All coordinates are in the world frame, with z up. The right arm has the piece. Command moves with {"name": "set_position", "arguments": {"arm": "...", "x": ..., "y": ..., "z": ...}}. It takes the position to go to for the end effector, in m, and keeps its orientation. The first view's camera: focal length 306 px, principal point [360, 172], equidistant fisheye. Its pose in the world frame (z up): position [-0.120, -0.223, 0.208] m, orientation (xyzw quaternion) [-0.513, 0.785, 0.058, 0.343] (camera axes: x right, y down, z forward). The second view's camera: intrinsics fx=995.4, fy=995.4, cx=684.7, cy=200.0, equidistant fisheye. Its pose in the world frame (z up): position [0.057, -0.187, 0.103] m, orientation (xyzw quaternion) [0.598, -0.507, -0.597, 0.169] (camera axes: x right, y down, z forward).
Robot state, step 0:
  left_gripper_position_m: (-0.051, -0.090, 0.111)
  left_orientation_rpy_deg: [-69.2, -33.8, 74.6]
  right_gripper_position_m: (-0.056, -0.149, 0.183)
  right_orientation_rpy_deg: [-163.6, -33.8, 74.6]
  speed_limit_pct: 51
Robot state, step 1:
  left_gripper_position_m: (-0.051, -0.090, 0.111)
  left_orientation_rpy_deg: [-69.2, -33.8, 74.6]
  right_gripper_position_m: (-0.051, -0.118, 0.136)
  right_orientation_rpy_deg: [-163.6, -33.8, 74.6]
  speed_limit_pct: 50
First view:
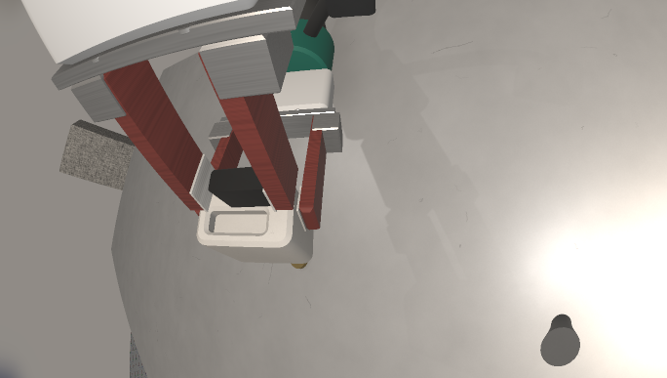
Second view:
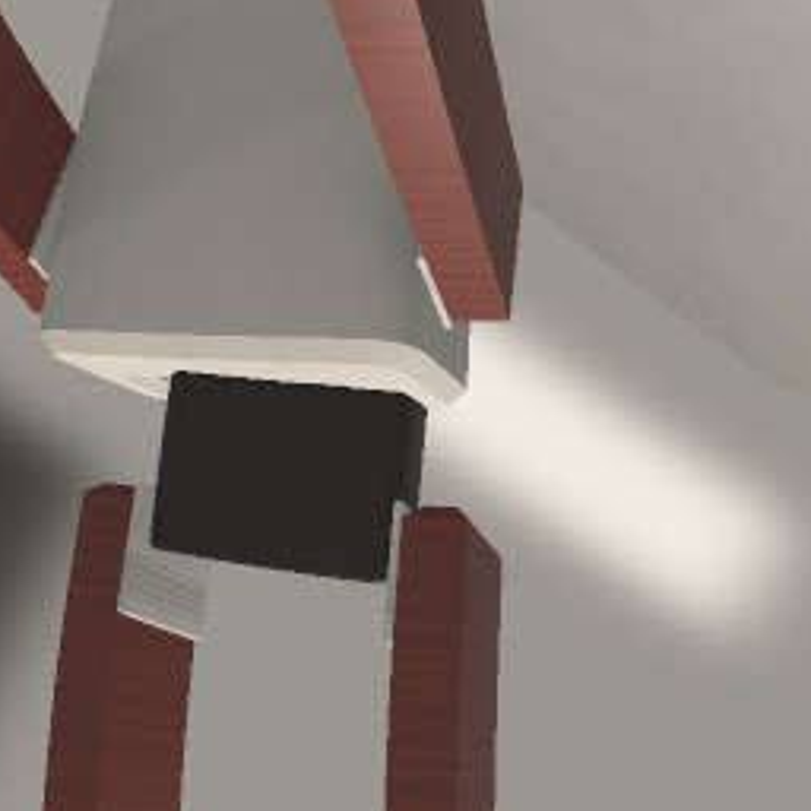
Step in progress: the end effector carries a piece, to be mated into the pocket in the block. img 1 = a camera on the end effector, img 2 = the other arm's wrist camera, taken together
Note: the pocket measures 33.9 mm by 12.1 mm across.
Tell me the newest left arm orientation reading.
[-69.2, -33.8, 74.6]

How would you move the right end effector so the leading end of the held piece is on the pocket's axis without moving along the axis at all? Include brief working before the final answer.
Now at (-0.051, -0.118, 0.136)
Move by (-0.009, 0.013, 0.008)
x: -0.051 - 0.009 = -0.060
y: -0.118 + 0.013 = -0.105
z: 0.136 + 0.008 = 0.144
Answer: {"name": "set_position", "arguments": {"arm": "right", "x": -0.060, "y": -0.105, "z": 0.144}}
